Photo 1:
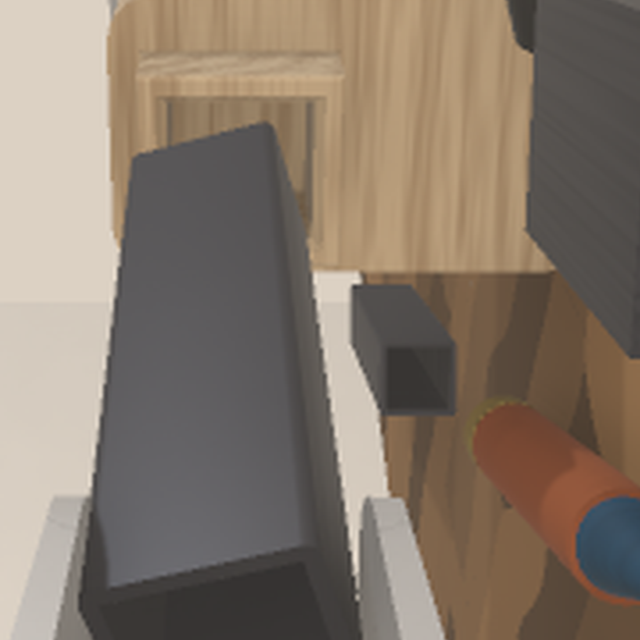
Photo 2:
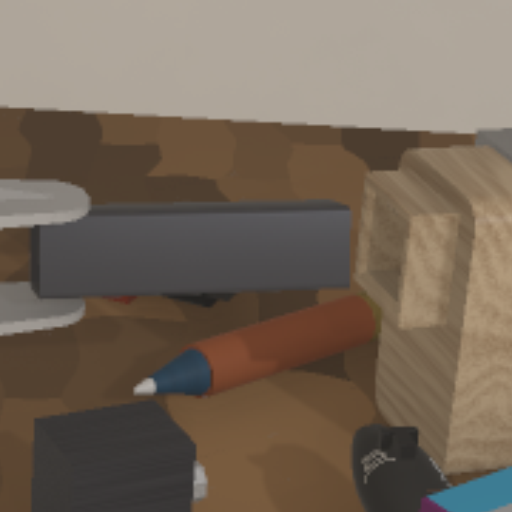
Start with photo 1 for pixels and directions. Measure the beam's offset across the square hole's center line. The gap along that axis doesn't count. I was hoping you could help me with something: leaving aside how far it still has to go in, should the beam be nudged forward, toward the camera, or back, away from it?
back

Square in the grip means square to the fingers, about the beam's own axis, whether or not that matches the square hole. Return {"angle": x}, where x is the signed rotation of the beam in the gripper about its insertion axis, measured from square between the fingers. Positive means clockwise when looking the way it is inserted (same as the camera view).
{"angle": -16}

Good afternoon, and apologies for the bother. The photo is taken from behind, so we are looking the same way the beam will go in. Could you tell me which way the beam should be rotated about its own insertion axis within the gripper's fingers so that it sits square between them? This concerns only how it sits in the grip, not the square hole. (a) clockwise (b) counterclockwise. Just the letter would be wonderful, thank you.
a

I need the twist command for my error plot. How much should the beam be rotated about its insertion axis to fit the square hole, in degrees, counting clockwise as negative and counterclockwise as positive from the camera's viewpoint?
-16°

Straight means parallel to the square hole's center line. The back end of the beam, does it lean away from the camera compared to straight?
Yes

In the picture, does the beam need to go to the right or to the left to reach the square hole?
It needs to go to the right.
